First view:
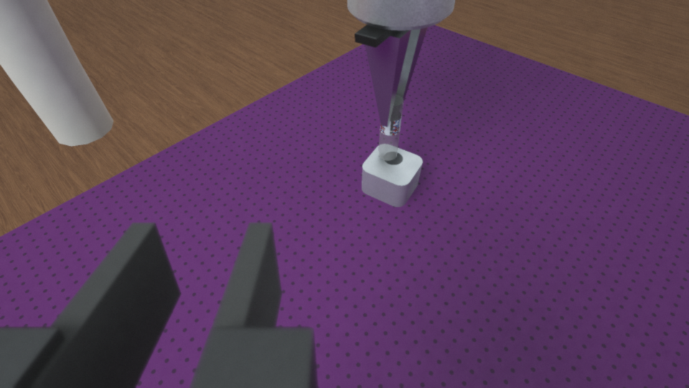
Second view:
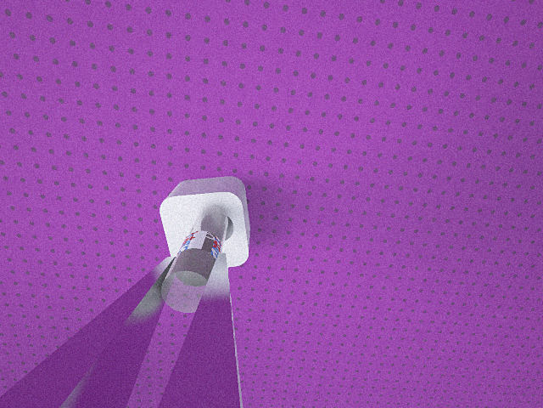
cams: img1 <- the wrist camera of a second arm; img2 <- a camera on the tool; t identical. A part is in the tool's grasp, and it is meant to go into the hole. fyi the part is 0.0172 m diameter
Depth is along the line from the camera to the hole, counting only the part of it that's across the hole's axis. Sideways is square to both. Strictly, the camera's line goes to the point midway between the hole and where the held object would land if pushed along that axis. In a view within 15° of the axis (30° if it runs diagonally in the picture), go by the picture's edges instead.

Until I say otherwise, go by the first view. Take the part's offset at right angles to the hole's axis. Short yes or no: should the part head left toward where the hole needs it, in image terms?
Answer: No

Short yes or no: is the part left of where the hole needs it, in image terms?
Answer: Yes
